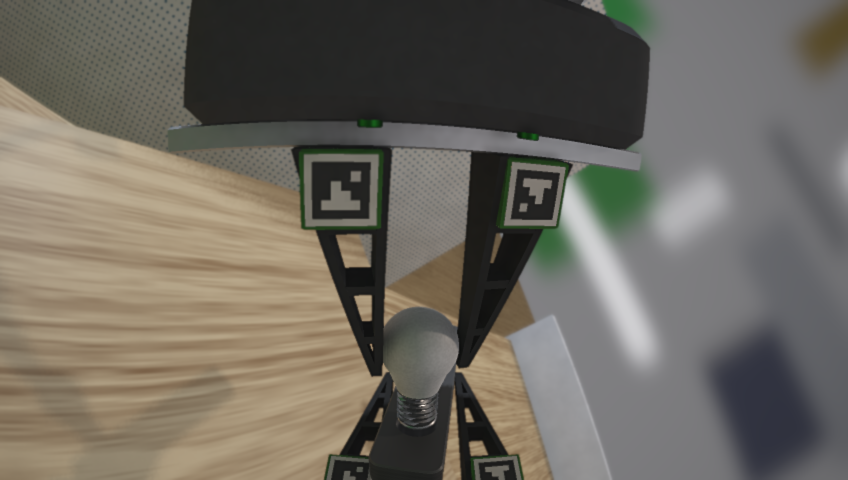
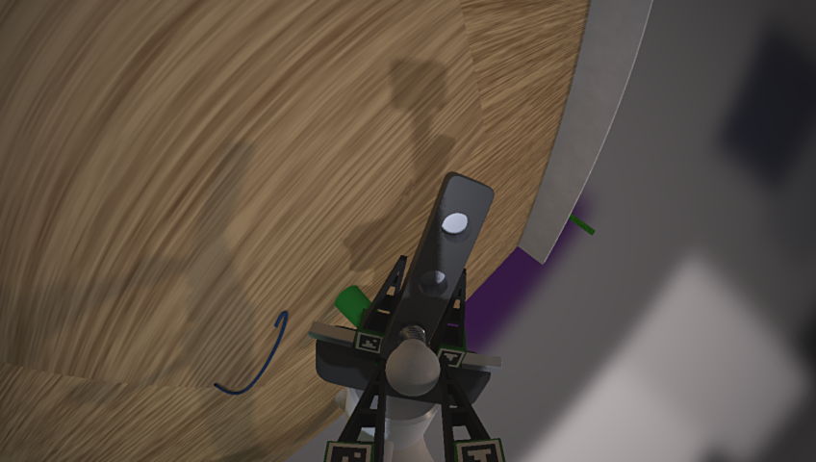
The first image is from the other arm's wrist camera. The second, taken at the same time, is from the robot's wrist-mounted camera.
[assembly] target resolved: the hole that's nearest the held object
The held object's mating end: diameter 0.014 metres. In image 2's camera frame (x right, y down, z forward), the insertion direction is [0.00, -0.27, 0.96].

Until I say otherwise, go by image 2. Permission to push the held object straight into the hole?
Yes. It's lined up and straight, so slide it straight in.
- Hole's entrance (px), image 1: (416, 422)
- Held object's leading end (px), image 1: (416, 417)
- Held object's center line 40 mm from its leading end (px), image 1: (420, 315)
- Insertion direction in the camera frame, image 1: [-0.03, 0.98, 0.20]
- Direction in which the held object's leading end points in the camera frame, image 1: [-0.03, 0.98, 0.19]
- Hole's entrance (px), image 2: (412, 332)
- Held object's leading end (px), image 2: (412, 335)
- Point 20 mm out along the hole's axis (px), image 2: (412, 354)
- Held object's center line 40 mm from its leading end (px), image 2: (413, 384)
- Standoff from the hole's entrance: 2.5 mm
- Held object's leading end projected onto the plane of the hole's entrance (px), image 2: (412, 332)
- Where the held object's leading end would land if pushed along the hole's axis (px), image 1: (416, 422)
